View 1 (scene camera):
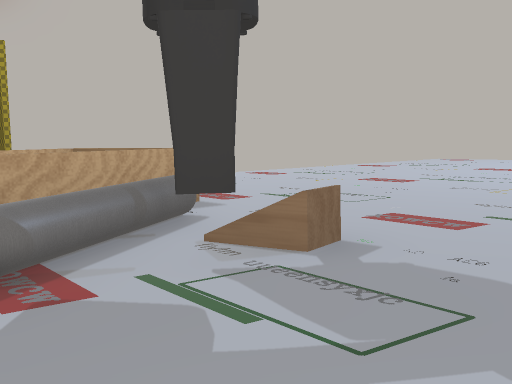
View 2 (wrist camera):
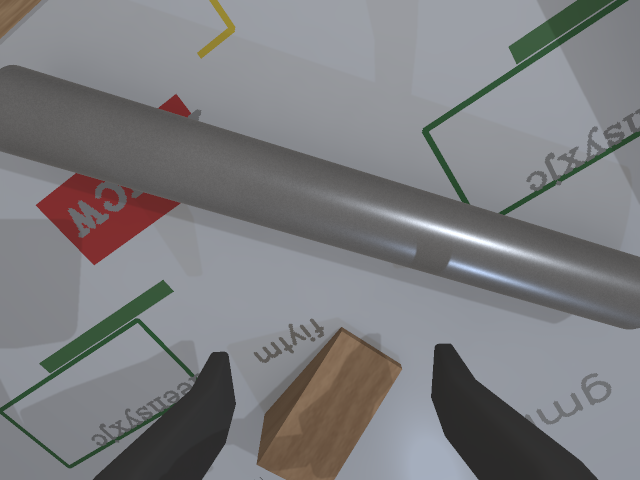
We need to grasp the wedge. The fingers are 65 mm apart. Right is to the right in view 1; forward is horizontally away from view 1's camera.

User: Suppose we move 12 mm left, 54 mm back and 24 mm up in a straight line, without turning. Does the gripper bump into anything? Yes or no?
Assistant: No
